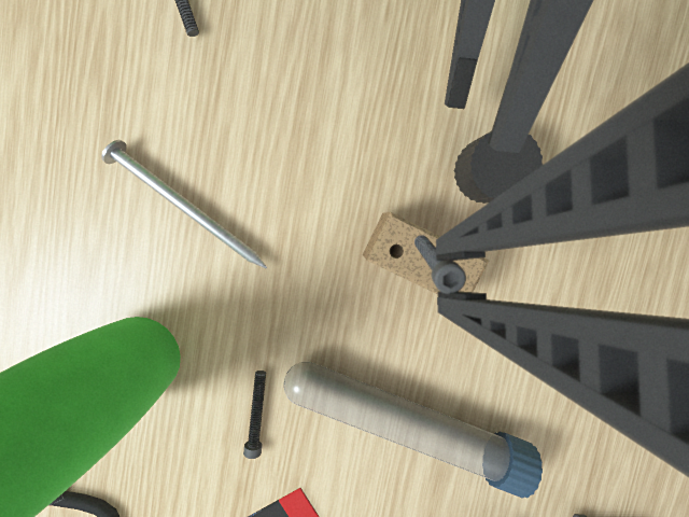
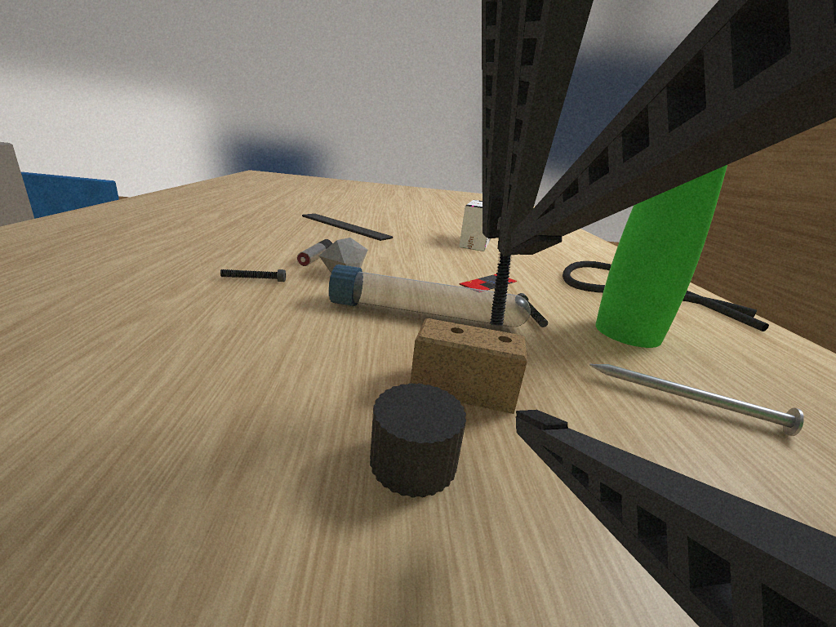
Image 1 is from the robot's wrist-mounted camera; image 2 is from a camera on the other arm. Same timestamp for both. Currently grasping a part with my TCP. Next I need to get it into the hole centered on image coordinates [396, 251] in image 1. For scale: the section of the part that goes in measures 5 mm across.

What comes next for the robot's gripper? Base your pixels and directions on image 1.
Swing the part's back end 11° up in the image, pivoting on its leading end. Shift the part 0.0071 m left and 0.0040 m down in the image. Then push it straight in.
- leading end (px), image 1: [421, 241]
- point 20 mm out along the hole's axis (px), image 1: [406, 256]
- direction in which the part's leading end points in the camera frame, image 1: [0.00, -0.29, 0.96]
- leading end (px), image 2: [496, 324]
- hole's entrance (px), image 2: [504, 339]
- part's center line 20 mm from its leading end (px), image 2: [503, 269]
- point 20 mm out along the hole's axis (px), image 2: [515, 290]
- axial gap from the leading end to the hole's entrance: 0.0084 m
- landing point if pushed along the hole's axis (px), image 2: [492, 344]
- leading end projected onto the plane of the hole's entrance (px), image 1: [416, 240]
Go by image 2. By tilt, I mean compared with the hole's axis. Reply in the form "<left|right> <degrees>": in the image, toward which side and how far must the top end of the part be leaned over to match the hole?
right 4
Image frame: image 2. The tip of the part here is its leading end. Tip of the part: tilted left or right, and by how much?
Right by 4°
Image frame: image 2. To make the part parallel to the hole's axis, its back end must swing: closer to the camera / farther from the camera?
closer
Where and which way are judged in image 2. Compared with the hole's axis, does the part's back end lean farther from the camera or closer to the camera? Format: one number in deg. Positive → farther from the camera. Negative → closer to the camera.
10
